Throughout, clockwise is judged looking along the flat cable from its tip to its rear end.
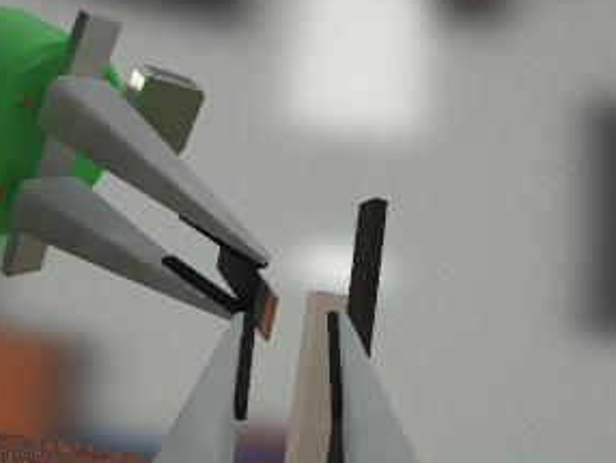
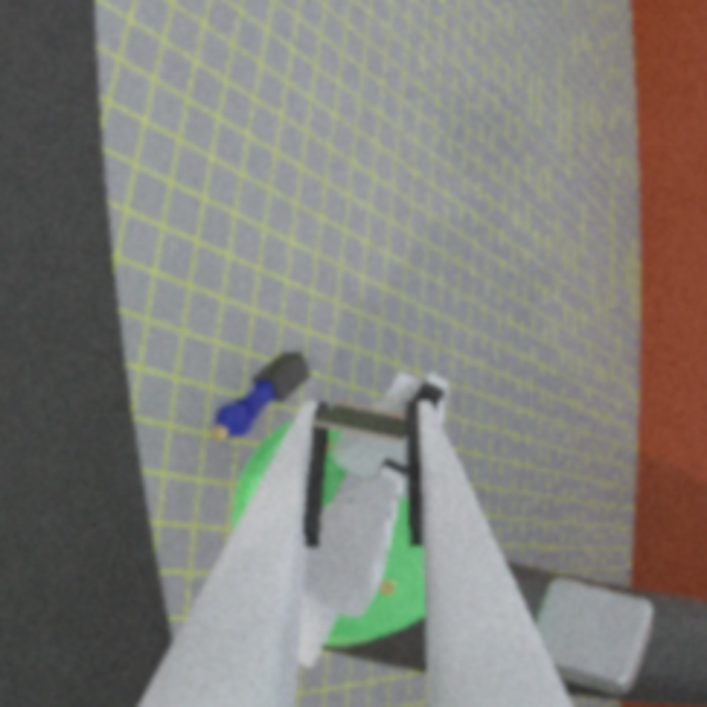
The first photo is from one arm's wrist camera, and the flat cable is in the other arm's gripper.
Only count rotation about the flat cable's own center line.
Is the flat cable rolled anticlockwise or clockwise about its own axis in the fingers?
anticlockwise
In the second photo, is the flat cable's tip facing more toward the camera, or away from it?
away
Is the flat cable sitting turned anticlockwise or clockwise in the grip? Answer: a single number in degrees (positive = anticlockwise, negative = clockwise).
12
